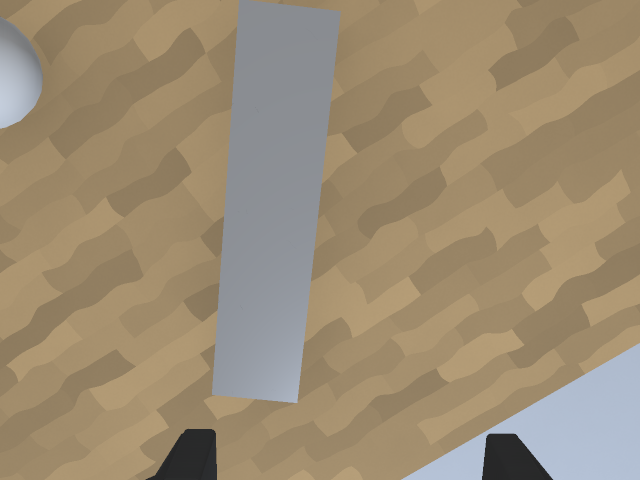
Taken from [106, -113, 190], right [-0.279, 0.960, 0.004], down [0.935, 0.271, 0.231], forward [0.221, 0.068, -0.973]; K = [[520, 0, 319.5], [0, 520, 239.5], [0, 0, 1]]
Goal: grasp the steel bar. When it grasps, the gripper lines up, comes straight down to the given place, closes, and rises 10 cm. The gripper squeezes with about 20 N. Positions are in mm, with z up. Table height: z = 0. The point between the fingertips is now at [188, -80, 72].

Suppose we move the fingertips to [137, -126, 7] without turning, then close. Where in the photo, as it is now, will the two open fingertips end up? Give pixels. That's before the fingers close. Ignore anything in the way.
[159, 191] and [355, 195]

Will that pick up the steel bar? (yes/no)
yes

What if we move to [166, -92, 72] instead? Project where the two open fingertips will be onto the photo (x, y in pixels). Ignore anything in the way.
[190, 376] and [468, 381]

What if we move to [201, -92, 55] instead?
[179, 454] and [412, 457]

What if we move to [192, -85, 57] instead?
[208, 438] and [446, 442]
